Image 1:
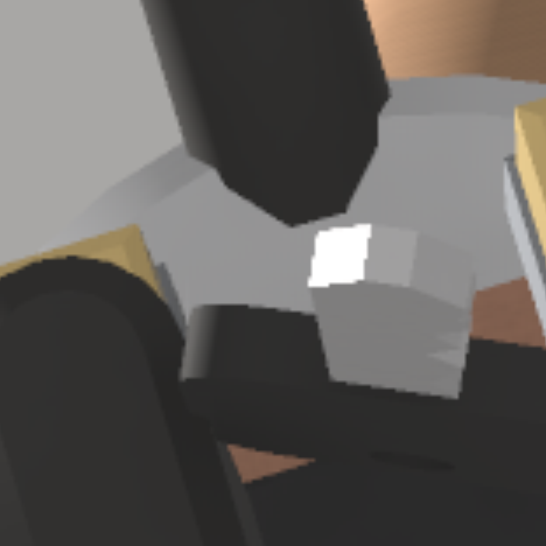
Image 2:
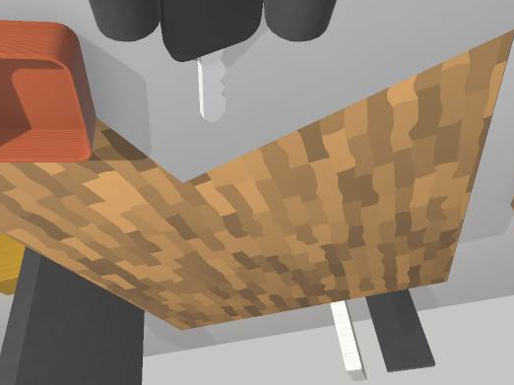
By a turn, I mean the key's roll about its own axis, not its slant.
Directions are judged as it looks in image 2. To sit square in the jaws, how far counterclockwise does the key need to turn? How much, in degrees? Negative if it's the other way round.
-26
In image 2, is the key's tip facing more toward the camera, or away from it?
Away
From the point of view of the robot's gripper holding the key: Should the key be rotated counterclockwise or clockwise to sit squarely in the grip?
Clockwise
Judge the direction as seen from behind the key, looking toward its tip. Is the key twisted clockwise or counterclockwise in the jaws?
Counterclockwise
